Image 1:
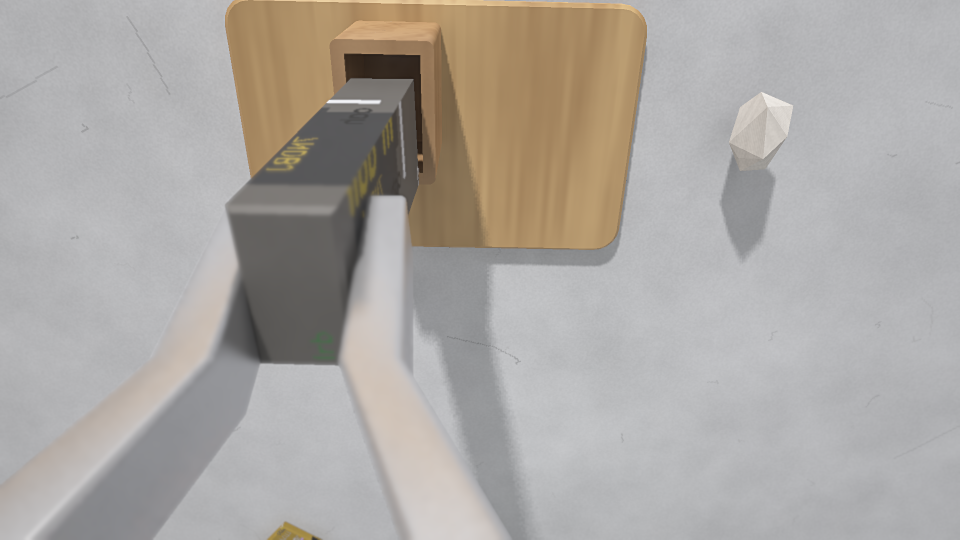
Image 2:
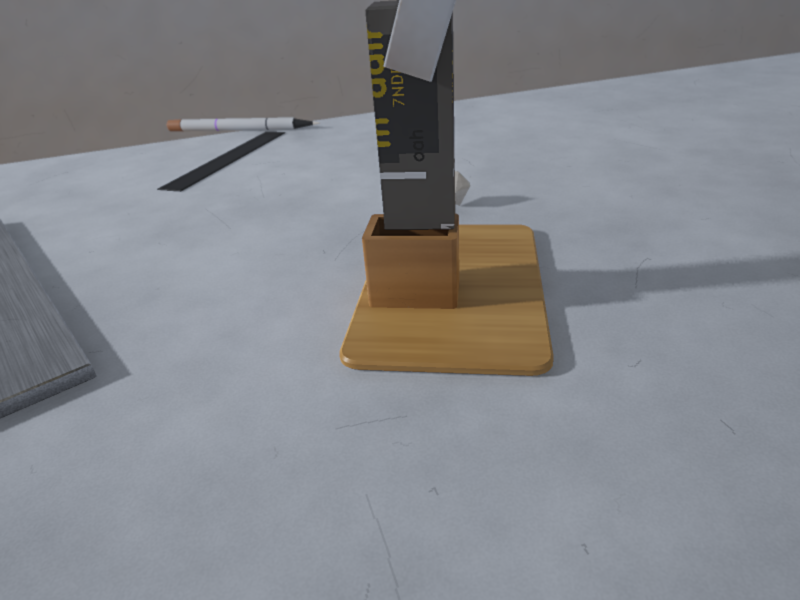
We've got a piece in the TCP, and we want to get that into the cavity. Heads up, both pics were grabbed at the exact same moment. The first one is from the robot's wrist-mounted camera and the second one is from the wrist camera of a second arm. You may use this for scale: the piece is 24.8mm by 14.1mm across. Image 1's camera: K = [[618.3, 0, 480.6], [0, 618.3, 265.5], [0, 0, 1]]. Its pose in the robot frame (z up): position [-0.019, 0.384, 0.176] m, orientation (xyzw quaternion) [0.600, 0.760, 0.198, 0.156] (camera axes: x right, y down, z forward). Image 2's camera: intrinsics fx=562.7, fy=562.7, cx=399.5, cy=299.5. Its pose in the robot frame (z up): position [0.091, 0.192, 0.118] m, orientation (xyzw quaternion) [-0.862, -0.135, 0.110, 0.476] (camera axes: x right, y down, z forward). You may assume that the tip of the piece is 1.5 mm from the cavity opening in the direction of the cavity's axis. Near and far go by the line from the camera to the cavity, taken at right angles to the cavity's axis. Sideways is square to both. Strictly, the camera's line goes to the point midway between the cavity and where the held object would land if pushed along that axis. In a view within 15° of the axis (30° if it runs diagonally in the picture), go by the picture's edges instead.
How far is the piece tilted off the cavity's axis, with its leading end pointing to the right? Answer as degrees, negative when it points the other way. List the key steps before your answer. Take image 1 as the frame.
Leading end at (386, 132)
50 mm back along its center line: (334, 223)
If it were straight, that would be at (346, 223)
The difference has a component of 10.5 px to the left
At about 6.28 px/mm, that's 10.5 / 6.28 = 1.7 mm
Its tail end leans asin(1.7 / 50) = 2° that way, so its leading end points to the right
Answer: 2

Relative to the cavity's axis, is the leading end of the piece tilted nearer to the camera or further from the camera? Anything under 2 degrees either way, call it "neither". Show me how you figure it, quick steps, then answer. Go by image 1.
If it were straight, the piece would be seen about 19° from end-on
It's seen about 20° from end-on
Its tail end leans 20 - 19 = 1° further from the camera, so its leading end points nearer to the camera
Answer: neither

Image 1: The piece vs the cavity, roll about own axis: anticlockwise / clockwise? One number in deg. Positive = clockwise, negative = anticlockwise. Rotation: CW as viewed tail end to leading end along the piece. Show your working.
Across its leading end, its midline runs from (360, 131) to (413, 132)
Matched to the cavity, that would run from (360, 131) to (413, 133)
So it's rolled about 1° anticlockwise
Answer: -1

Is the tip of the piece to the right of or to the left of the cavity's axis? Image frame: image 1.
right

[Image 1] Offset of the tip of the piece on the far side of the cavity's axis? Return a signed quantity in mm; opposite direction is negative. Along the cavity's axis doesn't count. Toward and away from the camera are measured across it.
2.9

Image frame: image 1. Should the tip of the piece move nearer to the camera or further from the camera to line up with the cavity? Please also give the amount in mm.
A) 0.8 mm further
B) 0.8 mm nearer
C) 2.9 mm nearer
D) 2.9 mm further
C

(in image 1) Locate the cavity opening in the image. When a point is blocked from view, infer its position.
(385, 115)

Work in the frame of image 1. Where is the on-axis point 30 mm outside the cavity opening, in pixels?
(364, 159)

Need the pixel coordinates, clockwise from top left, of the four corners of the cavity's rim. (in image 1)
(343, 53), (420, 55), (423, 172), (353, 171)

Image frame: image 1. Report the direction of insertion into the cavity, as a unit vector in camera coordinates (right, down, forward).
[0.00, -0.49, 0.87]

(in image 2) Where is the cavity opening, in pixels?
(411, 226)

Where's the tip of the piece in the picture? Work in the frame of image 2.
(420, 222)

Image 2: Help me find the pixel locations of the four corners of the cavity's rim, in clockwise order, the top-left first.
(378, 217), (450, 216), (447, 236), (370, 236)

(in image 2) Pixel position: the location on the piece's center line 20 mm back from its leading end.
(418, 169)

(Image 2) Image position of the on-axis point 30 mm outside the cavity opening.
(407, 145)

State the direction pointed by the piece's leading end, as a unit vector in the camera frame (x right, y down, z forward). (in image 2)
[0.07, 0.83, 0.55]

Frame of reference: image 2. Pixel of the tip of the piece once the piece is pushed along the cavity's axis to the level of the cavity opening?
(421, 225)

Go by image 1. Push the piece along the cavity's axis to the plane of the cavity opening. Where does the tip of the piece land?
(387, 130)
